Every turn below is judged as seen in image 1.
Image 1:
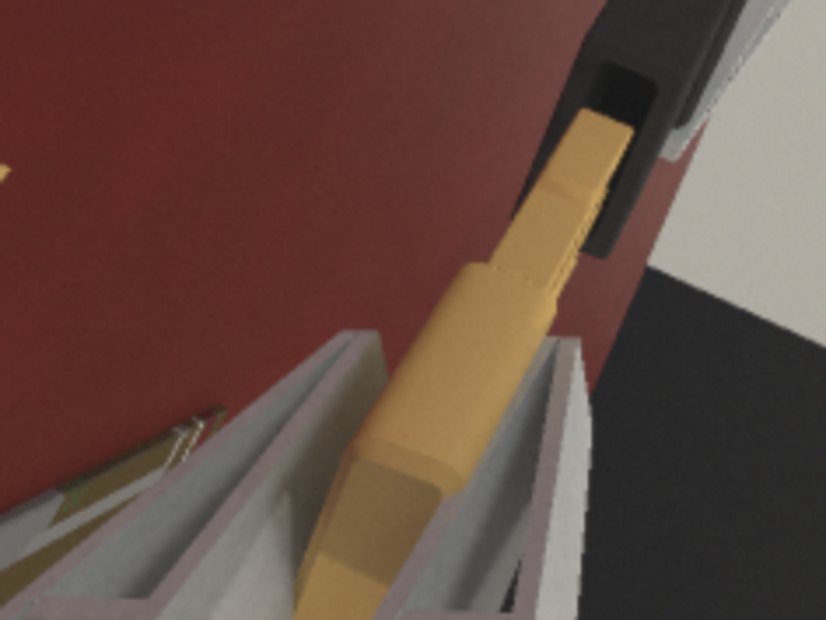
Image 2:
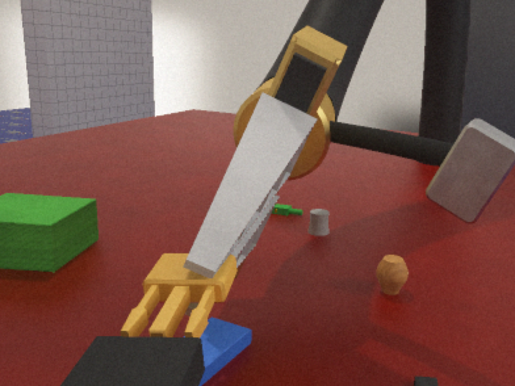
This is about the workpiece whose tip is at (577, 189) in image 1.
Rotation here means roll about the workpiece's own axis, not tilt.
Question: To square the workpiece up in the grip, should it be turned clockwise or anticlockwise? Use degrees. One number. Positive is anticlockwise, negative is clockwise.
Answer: 26

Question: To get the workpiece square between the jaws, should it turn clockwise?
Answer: No
